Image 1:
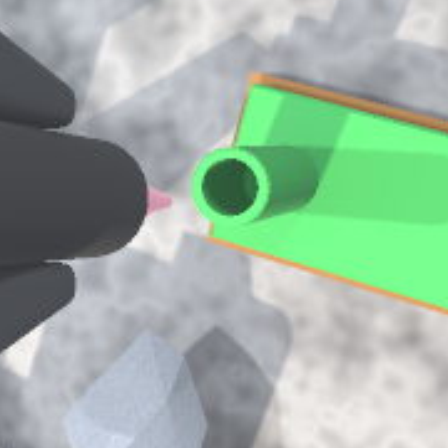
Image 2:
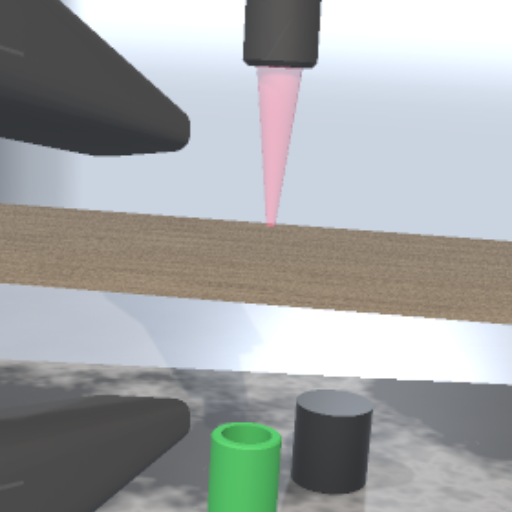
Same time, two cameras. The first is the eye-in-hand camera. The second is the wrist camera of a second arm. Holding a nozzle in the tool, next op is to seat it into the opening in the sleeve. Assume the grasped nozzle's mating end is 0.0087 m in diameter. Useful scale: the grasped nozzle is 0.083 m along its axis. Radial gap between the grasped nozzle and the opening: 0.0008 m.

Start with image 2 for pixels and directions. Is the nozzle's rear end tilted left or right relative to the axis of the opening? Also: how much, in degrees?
0°
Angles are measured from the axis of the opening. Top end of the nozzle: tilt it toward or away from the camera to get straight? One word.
toward
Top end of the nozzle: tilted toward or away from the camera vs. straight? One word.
away
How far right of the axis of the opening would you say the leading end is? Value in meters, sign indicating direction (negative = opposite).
0.0021
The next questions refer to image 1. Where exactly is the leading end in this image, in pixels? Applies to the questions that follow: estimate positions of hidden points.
[166, 201]
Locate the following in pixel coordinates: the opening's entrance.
[229, 187]
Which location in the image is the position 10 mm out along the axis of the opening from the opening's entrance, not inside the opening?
[214, 189]
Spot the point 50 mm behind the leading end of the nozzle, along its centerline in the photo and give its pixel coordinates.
[29, 195]
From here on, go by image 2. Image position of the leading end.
[270, 225]
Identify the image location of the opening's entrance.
[246, 434]
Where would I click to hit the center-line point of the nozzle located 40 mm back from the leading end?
[282, 13]
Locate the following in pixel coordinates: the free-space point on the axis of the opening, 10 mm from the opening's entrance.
[249, 387]
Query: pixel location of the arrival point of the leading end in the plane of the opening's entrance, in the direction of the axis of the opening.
[256, 434]
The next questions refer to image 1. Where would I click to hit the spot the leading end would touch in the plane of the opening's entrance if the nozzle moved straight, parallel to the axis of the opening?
[241, 189]
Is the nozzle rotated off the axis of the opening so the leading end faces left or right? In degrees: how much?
Left, 1°
